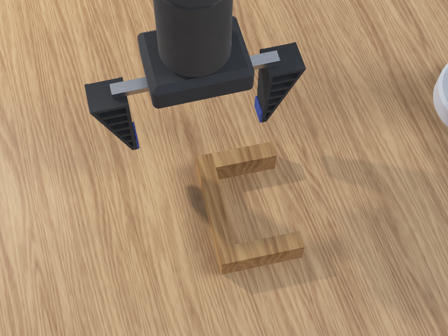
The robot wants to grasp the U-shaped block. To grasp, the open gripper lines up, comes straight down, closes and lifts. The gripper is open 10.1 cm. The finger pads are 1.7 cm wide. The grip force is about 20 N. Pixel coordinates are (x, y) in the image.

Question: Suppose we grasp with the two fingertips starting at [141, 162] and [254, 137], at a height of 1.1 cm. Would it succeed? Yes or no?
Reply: No
